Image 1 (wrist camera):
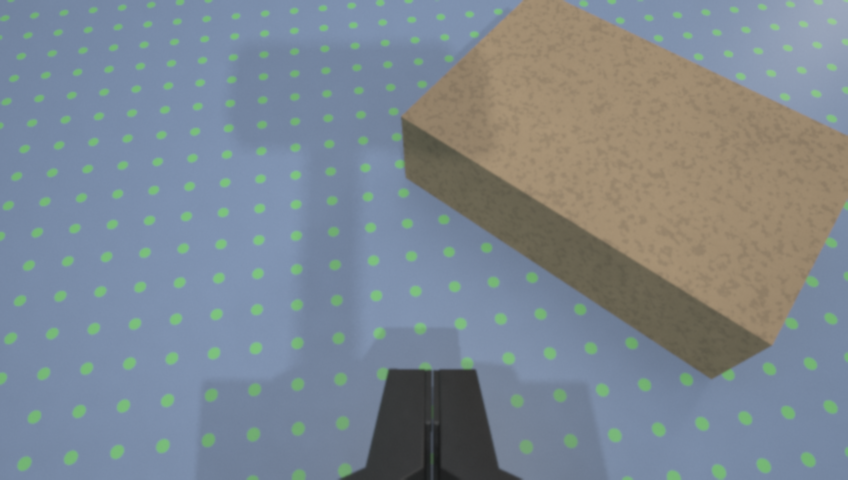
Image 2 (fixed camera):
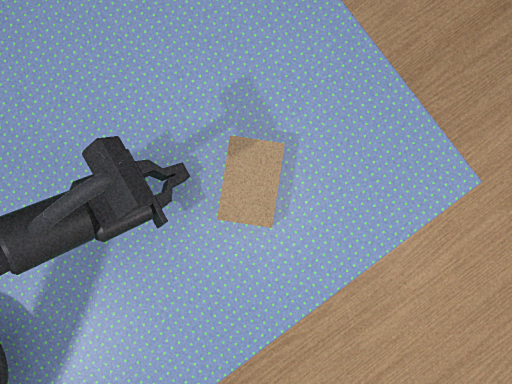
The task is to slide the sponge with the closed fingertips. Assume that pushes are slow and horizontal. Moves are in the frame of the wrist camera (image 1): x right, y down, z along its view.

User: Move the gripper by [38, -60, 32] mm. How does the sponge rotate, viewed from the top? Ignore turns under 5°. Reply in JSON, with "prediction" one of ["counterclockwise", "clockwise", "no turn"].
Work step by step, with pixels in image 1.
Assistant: The push goes from [432, 400] to [570, 148].
In image 1, it goes mostly up.
The center of mass is at [615, 164]. Projected to the push's height, it's at [613, 168].
The push's line passes left of the center of mass.
Pushing up, left of the center of mass, turns it clockwise.
Answer: {"prediction": "clockwise"}

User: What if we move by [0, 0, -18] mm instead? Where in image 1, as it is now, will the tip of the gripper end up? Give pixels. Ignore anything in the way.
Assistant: [432, 430]
